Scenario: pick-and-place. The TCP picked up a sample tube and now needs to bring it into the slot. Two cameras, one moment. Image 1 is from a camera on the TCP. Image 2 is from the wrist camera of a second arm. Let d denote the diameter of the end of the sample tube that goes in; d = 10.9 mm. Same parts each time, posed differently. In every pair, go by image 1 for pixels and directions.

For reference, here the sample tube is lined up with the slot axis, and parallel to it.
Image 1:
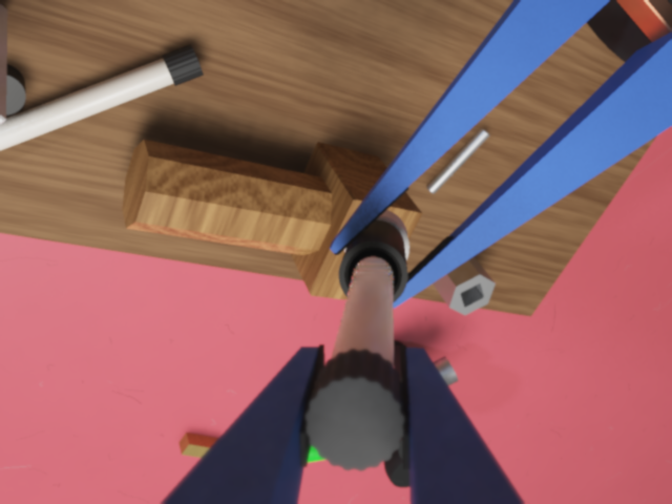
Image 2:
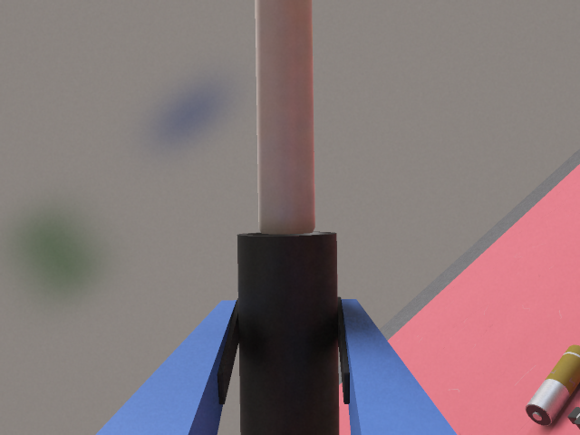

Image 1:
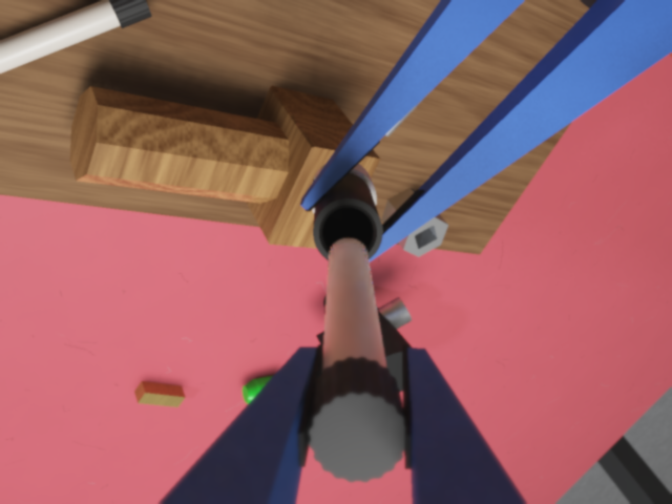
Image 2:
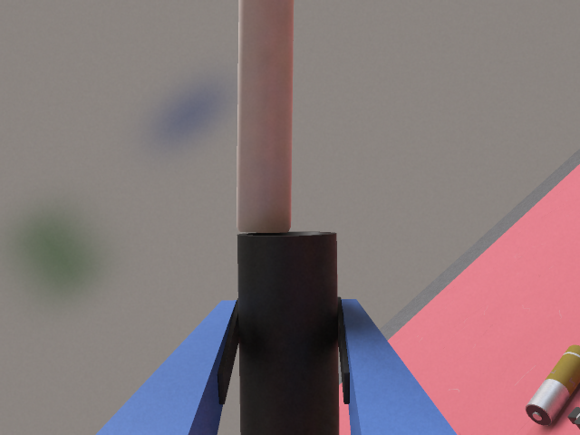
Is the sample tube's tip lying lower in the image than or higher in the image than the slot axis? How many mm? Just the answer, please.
6.5 mm lower

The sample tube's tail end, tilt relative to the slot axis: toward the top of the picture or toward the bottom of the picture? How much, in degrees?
1 degree up

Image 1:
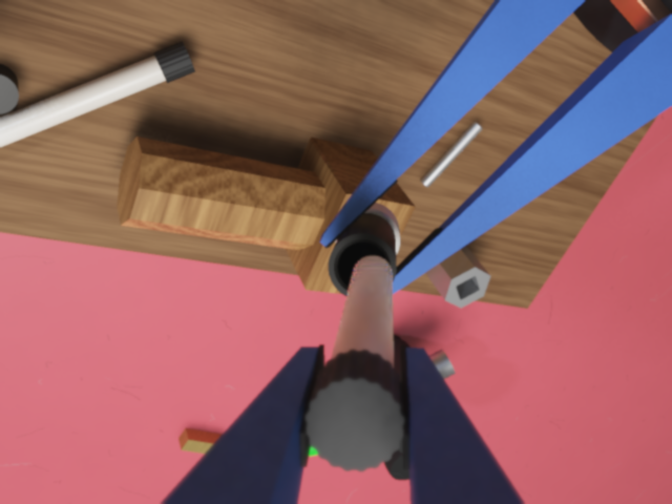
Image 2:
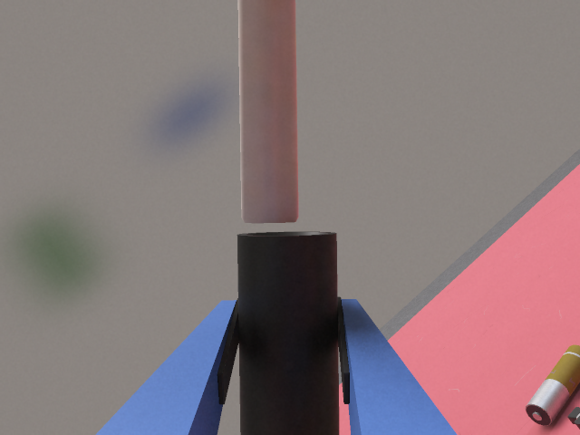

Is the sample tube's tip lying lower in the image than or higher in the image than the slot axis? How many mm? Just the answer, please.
1.5 mm lower

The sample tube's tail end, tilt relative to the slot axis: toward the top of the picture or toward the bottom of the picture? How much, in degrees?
0 degrees

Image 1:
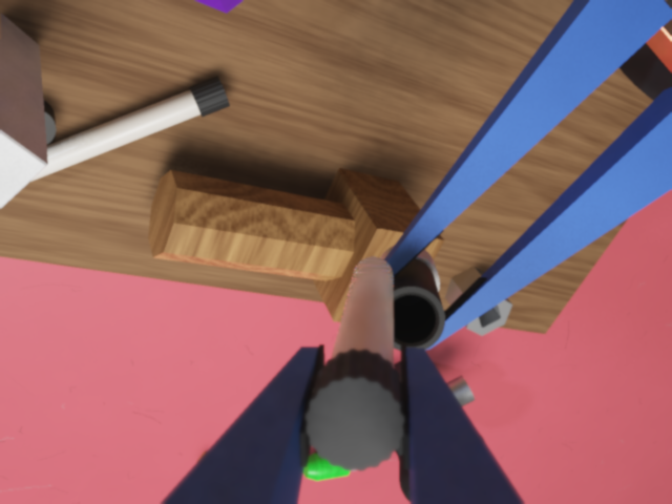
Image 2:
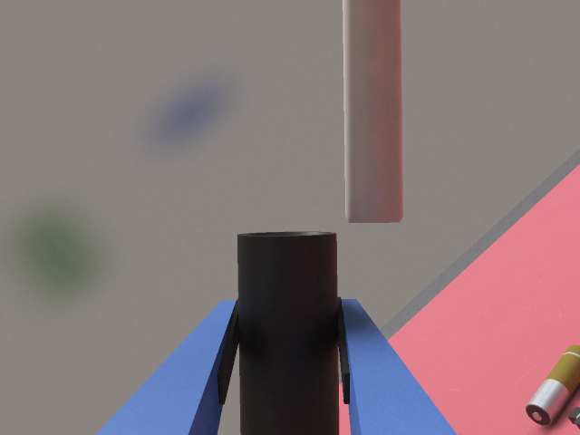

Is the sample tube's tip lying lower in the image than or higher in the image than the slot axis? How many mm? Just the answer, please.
12.8 mm higher

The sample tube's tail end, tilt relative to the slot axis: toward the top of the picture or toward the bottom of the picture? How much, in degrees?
0 degrees

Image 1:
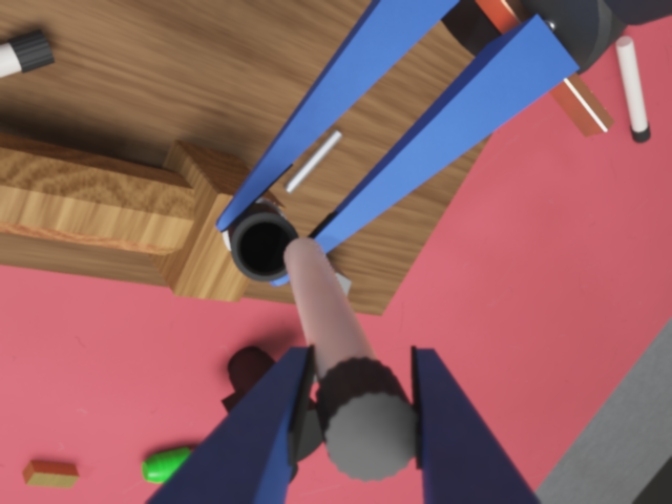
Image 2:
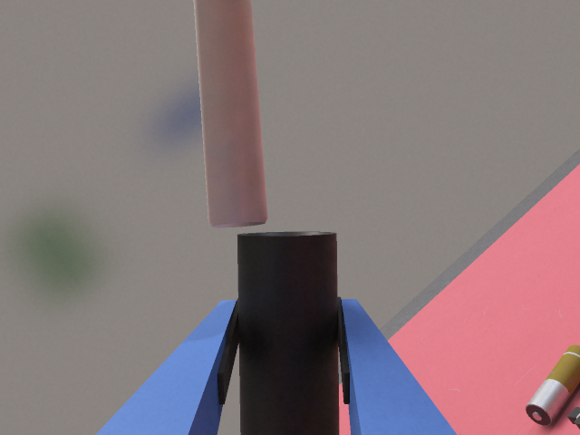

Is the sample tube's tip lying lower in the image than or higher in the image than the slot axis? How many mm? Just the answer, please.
2.2 mm lower

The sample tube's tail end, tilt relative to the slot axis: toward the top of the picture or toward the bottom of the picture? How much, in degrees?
7 degrees down

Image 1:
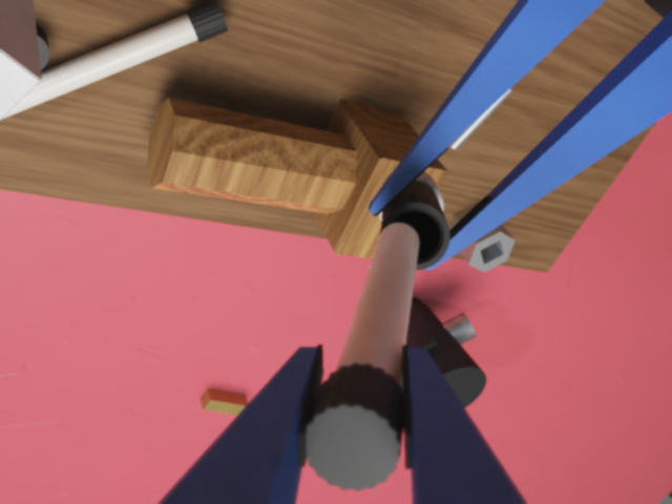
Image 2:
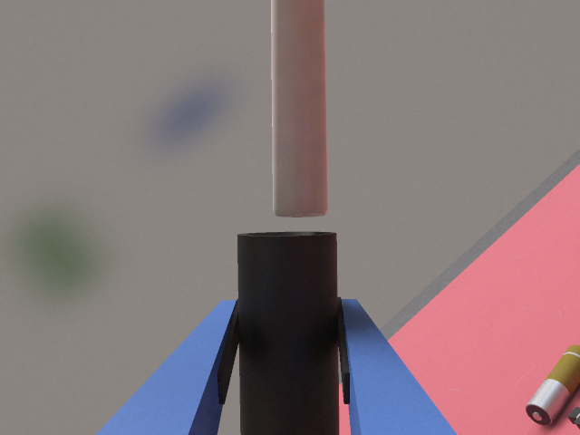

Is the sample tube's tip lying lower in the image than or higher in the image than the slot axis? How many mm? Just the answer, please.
0.6 mm lower

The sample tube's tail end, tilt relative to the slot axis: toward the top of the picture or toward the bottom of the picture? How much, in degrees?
4 degrees down
